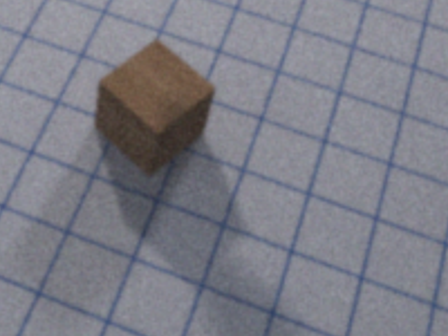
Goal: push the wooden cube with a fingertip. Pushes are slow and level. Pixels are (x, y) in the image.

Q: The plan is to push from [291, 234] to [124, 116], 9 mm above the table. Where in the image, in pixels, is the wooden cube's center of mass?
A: [153, 107]

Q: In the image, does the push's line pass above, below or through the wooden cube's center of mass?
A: Below it

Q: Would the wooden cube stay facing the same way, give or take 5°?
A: No
